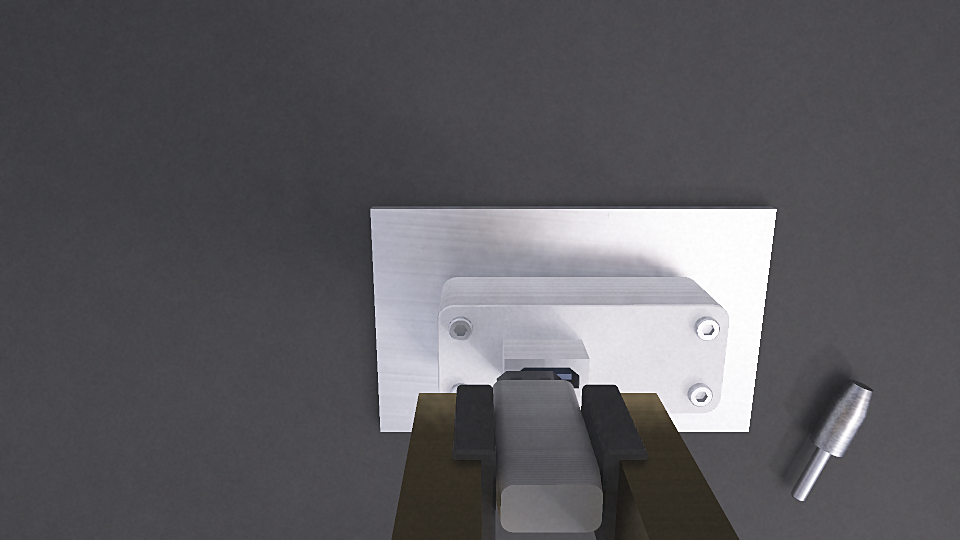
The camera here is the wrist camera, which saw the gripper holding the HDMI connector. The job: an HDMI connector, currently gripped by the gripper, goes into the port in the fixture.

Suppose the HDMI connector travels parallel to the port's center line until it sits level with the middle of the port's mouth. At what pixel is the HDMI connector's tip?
(528, 375)
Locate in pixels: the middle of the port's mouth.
(546, 378)
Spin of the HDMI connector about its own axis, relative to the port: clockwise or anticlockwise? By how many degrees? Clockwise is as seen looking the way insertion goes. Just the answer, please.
0°
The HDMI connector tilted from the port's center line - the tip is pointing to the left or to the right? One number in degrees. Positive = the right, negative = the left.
0
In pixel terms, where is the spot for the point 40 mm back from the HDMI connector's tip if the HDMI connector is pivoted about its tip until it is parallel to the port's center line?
(547, 489)
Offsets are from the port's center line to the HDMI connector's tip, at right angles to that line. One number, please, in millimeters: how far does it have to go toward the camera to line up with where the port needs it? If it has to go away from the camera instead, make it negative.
-1 mm
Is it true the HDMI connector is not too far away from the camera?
Yes
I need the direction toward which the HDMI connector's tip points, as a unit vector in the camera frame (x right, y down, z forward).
[0.00, -0.28, 0.96]
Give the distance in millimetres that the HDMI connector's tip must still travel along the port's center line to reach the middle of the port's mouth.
2 mm
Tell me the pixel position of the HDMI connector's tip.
(528, 379)
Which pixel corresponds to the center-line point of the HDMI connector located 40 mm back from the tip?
(548, 489)
